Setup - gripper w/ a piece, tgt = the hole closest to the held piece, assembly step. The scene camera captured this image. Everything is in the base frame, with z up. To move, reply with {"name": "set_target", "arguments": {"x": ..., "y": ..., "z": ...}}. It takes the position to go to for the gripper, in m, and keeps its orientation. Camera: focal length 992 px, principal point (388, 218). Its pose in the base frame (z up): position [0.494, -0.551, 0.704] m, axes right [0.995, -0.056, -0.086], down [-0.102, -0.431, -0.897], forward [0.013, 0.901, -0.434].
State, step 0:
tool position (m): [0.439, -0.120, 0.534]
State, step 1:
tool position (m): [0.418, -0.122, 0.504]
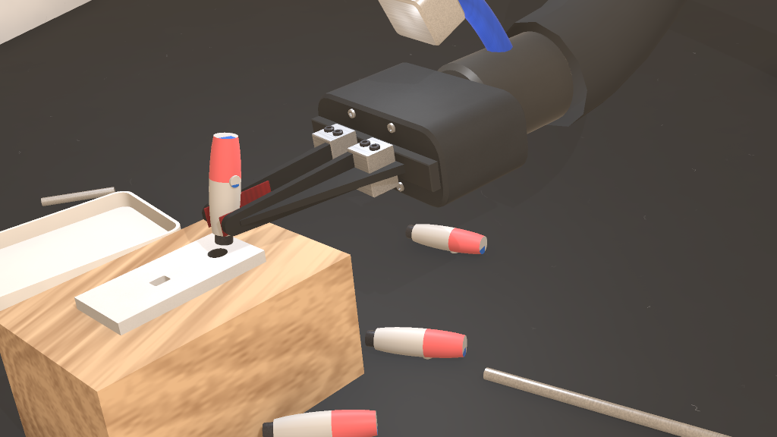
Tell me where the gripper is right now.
[0.418, -0.122, 0.504]
